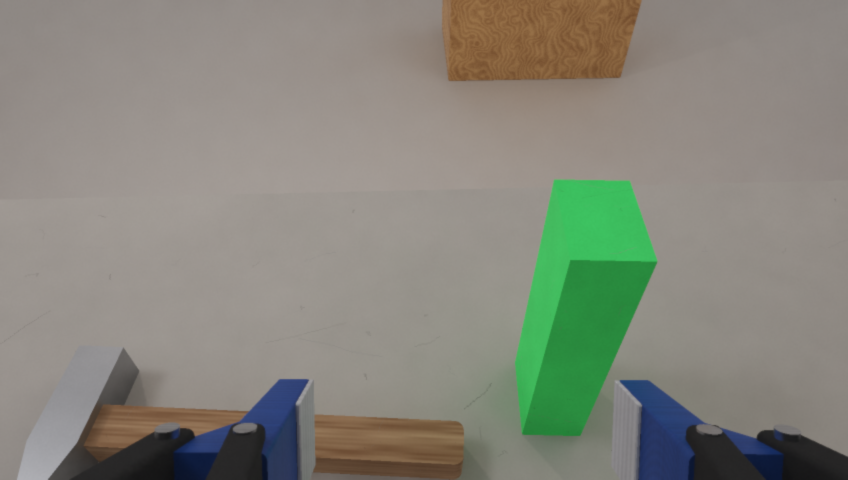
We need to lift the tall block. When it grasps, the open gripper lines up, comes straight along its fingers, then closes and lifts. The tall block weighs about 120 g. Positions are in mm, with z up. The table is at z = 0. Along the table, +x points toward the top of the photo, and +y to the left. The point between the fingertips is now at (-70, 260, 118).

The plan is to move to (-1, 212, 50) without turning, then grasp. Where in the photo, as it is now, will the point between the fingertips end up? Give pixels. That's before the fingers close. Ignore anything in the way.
(558, 342)

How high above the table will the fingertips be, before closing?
50 mm

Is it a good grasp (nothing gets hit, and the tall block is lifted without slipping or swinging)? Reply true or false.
true
